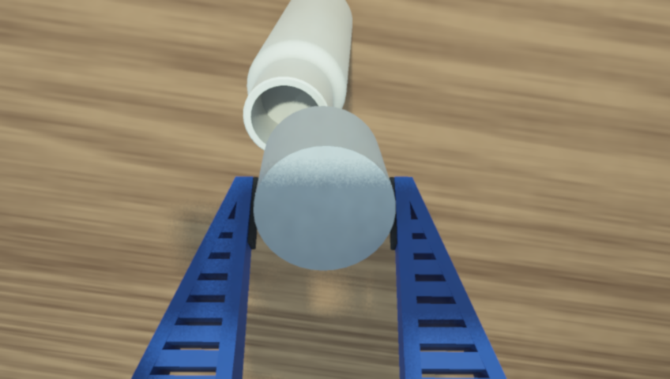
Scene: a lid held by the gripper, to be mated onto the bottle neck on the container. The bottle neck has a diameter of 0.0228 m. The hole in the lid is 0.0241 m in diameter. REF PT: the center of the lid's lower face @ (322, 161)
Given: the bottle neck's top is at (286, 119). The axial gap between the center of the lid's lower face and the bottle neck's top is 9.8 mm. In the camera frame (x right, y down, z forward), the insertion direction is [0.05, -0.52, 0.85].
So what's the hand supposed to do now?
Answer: Tilt the lid's back end 4° to the left and 6° away from the viewer, pivoting on its leading end. Shift the lid 11 mm to the left and 4 mm toward the viewer. Then push it straight on.

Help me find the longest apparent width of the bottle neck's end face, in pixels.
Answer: 85

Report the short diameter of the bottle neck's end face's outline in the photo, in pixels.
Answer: 76

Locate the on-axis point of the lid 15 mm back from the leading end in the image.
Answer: (323, 188)

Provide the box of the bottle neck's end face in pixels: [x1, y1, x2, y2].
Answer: [244, 79, 328, 157]

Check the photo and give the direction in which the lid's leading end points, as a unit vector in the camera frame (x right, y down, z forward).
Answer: [-0.05, -0.45, 0.89]

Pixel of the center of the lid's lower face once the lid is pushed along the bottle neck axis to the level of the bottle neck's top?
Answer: (324, 144)

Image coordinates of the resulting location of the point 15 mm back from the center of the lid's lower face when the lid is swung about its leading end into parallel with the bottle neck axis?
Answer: (317, 193)
